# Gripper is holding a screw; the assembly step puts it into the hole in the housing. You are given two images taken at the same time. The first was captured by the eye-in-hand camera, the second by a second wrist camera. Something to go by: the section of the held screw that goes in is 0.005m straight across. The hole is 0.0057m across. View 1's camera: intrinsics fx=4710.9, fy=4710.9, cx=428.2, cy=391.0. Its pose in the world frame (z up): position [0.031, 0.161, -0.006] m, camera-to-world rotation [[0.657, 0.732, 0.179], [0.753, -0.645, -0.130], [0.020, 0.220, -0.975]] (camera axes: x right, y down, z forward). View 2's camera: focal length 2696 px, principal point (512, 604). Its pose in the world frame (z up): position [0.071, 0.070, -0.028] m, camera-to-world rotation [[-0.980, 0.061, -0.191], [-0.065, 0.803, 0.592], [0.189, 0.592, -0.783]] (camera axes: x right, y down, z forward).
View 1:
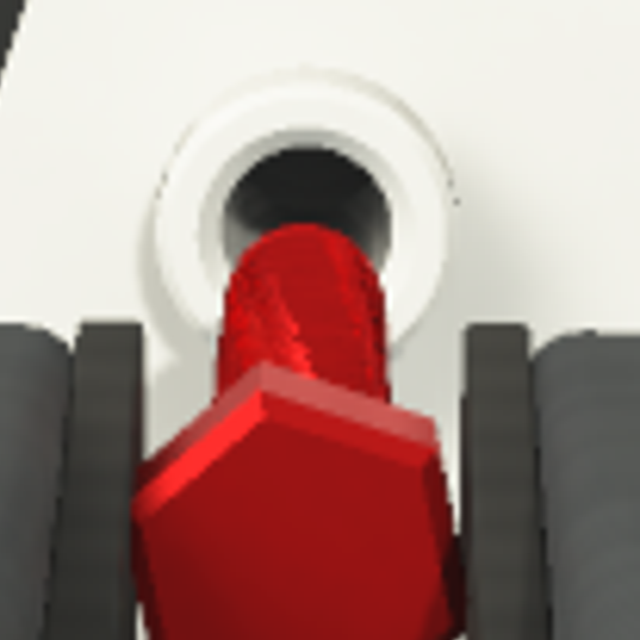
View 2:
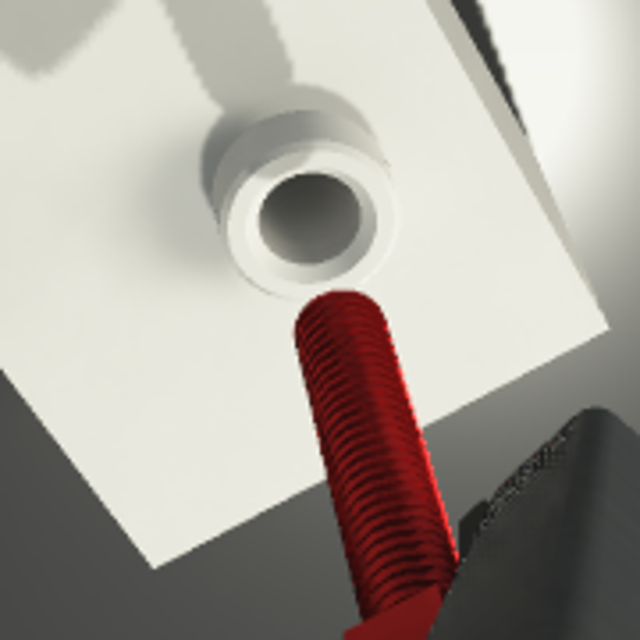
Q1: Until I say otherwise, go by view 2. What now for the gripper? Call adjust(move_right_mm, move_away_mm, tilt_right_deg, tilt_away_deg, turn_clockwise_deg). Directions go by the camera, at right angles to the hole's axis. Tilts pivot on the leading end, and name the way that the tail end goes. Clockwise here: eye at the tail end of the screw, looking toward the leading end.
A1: adjust(0.0, 0.0, 0, 0, 0)

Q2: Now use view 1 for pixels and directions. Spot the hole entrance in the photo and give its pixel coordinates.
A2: (306, 235)

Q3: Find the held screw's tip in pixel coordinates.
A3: (304, 302)

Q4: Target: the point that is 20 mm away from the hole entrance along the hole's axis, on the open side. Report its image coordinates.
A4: (303, 366)

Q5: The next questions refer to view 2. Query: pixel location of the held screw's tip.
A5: (339, 328)

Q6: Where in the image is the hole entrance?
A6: (311, 226)

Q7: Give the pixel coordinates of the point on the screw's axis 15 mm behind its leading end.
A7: (384, 492)

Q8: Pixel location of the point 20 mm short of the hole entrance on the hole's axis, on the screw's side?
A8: (365, 424)

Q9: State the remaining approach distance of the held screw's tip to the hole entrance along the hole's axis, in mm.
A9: 10.9 mm

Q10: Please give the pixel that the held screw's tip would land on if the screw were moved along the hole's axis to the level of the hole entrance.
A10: (311, 226)

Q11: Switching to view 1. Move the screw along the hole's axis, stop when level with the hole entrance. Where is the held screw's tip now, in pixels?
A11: (306, 235)
